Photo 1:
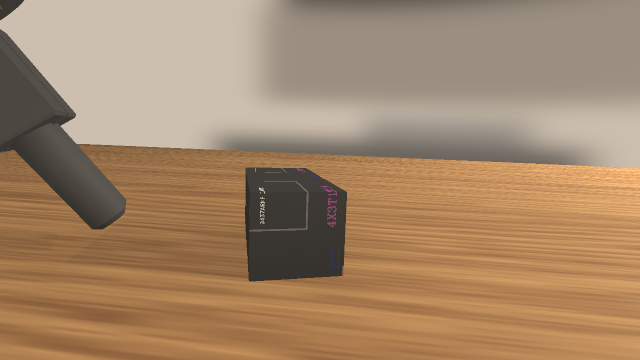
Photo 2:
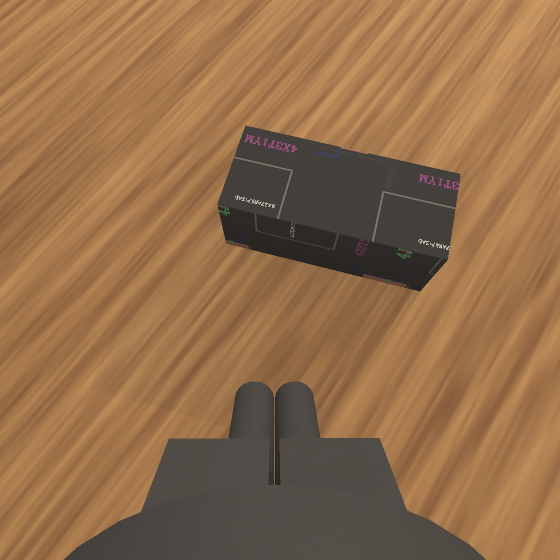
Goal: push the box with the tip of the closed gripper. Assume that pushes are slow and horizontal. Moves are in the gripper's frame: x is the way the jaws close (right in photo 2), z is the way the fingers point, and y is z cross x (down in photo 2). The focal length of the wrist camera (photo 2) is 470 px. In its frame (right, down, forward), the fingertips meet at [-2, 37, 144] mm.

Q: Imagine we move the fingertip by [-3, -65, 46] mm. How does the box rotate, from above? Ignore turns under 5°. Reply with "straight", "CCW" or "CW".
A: CW

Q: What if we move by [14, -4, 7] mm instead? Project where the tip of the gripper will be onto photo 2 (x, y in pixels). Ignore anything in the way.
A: [319, 376]

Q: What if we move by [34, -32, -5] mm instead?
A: [394, 302]

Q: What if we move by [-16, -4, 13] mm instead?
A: [224, 369]

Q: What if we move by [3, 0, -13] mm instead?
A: [284, 422]
